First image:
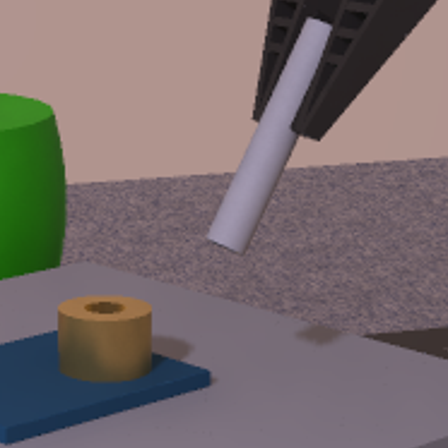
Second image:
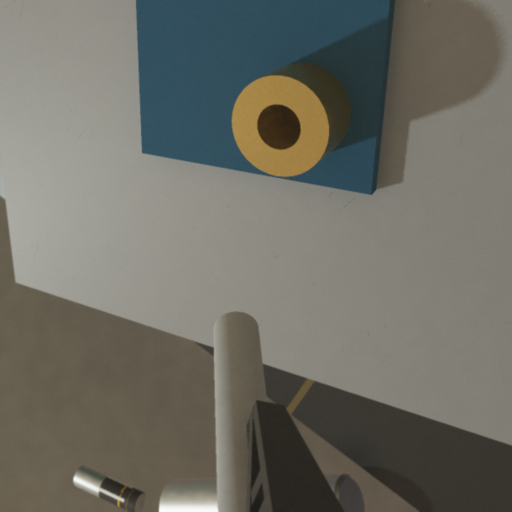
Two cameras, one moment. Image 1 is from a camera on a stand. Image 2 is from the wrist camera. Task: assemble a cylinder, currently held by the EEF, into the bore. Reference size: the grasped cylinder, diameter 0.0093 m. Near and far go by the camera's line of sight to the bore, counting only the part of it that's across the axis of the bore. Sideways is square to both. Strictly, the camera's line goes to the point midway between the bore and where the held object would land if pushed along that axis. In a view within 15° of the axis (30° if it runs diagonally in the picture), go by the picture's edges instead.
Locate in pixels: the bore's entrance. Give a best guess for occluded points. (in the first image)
(105, 307)
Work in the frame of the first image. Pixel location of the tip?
(224, 247)
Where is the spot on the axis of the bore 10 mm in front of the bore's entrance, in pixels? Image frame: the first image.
(104, 266)
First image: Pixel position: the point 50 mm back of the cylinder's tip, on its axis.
(318, 43)
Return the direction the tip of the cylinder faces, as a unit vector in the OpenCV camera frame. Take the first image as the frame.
[-0.43, 0.90, -0.10]
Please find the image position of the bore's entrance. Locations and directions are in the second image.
(278, 127)
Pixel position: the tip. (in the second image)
(236, 329)
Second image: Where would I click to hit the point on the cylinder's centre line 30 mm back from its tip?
(244, 448)
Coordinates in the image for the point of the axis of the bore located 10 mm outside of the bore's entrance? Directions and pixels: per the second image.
(258, 140)
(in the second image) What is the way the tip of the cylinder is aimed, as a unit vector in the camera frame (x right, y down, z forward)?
[0.03, -0.47, 0.88]
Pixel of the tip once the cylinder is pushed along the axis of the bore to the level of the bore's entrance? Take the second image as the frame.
(276, 283)
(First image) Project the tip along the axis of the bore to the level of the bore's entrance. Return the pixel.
(224, 341)
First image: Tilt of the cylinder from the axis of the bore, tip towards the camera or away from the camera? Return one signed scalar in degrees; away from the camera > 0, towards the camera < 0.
-16
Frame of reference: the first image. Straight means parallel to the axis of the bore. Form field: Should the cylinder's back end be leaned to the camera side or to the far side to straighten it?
The back end should be leaned 16° to the camera side.
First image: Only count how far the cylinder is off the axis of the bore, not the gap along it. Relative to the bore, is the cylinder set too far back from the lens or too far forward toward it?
Too far forward toward the lens, 25.9 mm.
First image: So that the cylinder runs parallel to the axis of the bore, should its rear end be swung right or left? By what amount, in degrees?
Left, 25 degrees
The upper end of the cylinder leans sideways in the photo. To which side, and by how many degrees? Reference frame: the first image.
Right, 25°
